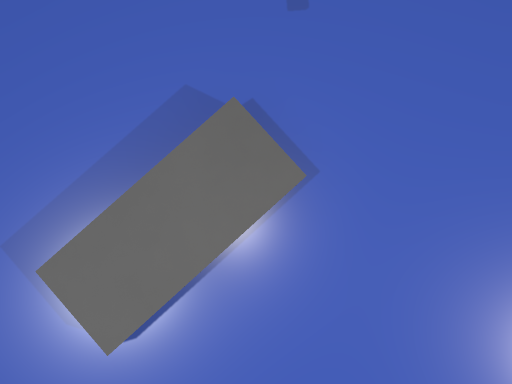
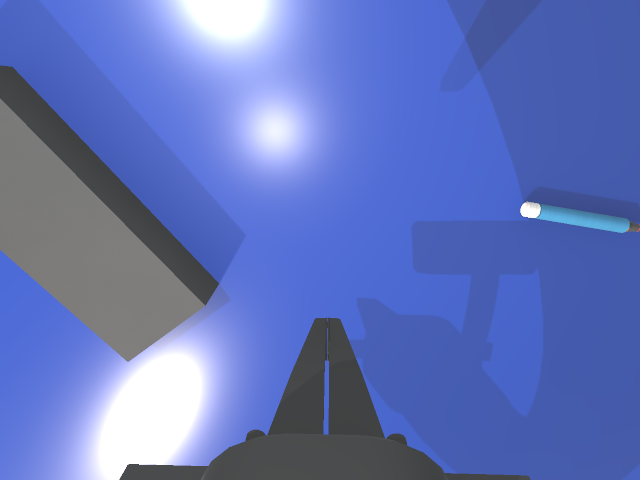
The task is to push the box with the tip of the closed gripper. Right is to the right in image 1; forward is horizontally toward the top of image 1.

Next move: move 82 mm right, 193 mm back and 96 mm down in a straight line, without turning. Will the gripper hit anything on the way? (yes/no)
yes
